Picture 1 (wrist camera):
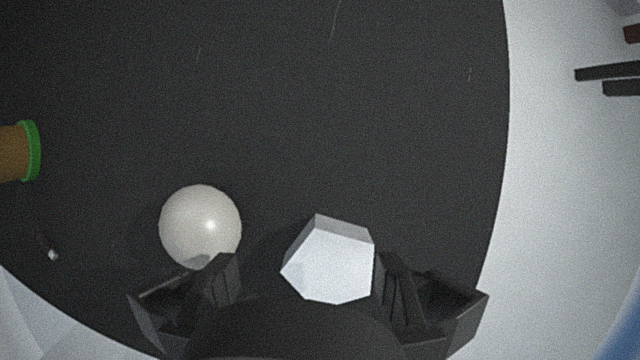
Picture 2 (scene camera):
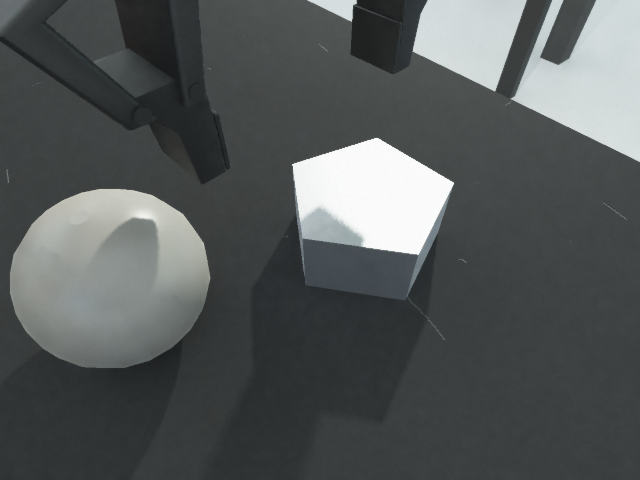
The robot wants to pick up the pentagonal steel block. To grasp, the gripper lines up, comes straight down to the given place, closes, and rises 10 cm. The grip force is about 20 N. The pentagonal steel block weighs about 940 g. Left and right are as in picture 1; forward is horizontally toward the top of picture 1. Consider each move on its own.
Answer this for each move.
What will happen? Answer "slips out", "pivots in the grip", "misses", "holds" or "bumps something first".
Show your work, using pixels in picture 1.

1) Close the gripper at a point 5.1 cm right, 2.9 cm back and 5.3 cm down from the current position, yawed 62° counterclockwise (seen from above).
Open fingertips: (348, 303) and (398, 226)
Their height above the table: 2.0 cm
Way in: clear.
The fingers overlap it by 1.3 cm from their tips.
They meet a corner or a slope.
That's too steep for friction to hold.
Answer: slips out

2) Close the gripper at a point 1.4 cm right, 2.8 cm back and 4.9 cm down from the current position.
Open fingertips: (277, 270) and (378, 268)
Their height above the table: 2.4 cm
Way in: clear.
The fingers overlap it by 1.0 cm from their tips.
Width at the pads: 6.9 cm
Once gripped, the pads press on it head-on.
Weight: about 940 g
Center of mass: (330, 262), 0.4 cm horizontally from the middle of where it's gripped
The pads can hold that.
Answer: holds

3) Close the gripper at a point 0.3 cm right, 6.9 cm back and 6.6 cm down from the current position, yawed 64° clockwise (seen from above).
Open fingertips: (293, 264) and (333, 325)
Their height above the table: 0.8 cm
Way in: a finger hits the pentagonal steel block at (302, 275).
Answer: bumps something first
